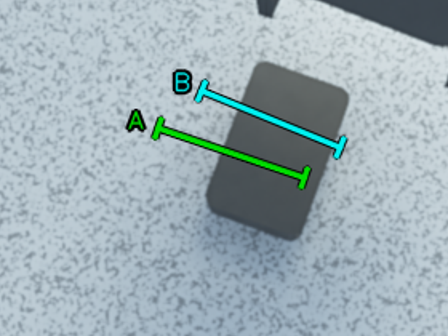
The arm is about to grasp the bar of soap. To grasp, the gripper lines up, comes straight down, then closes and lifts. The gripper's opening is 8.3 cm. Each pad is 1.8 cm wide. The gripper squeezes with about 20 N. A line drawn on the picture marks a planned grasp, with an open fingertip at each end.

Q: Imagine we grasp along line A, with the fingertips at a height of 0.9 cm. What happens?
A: A finger hits the bar of soap on the way in.
